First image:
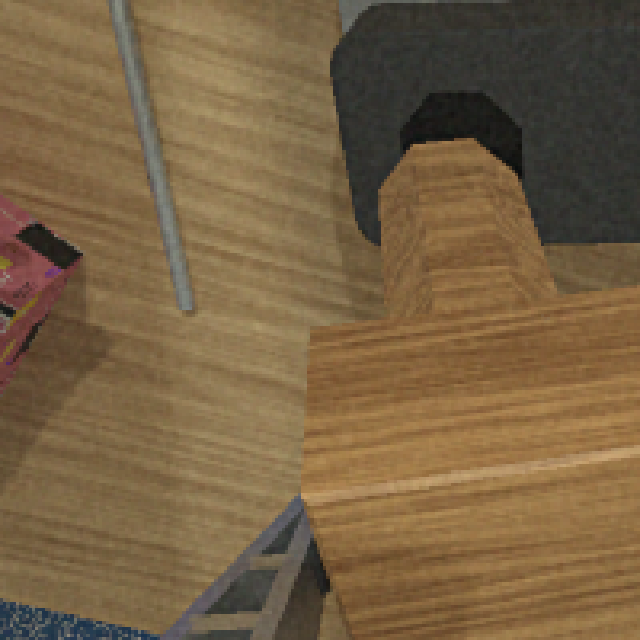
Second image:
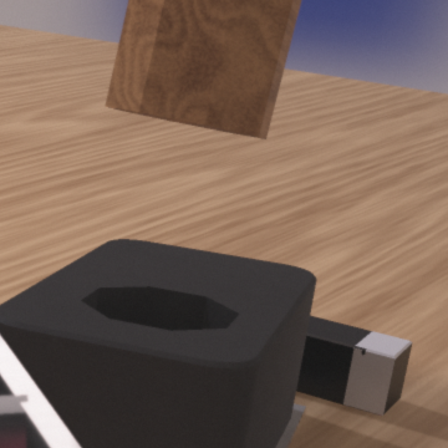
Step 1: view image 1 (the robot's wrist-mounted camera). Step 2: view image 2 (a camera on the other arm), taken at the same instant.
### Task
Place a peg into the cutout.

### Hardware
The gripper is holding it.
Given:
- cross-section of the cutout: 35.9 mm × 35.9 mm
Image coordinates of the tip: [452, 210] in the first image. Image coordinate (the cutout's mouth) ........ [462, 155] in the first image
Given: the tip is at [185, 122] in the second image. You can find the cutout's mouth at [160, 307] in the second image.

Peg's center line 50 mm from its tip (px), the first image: [470, 306]
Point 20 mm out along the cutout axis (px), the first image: [458, 178]
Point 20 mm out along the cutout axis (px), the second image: [171, 226]
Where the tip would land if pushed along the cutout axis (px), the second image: [160, 307]
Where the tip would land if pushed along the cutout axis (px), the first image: [462, 155]
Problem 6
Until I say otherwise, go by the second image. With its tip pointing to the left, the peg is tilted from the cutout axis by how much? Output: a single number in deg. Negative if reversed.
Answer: 6
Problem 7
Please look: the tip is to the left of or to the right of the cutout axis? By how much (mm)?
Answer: 0.0 mm
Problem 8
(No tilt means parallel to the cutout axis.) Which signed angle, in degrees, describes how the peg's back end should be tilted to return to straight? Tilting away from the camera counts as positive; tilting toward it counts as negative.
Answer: -7°
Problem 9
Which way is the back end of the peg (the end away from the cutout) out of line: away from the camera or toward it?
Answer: Away from the camera
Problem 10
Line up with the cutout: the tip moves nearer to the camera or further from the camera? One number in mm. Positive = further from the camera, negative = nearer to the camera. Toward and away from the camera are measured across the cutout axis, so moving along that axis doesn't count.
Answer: 0.0
